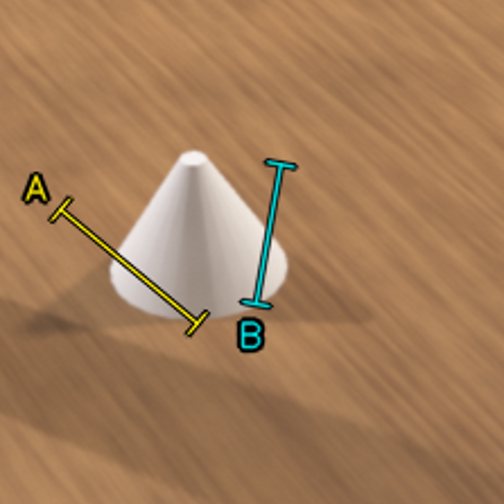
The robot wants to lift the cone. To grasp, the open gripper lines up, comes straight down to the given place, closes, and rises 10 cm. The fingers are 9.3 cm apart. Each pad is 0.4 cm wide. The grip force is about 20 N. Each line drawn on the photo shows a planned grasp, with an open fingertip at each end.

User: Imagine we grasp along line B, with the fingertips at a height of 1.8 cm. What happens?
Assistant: The fingers miss it, and close on air.
